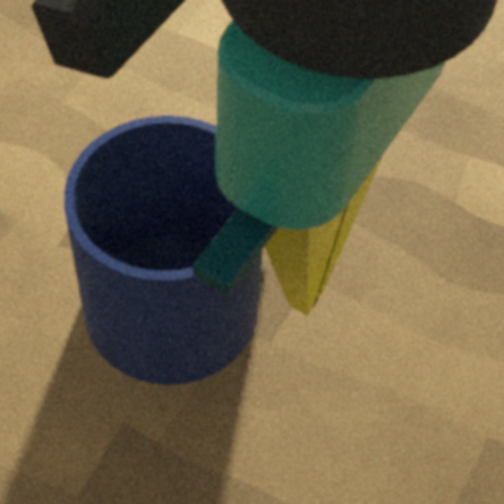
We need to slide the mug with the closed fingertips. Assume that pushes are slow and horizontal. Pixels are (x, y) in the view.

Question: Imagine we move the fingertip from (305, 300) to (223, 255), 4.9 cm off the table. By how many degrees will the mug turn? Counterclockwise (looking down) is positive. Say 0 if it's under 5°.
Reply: 0
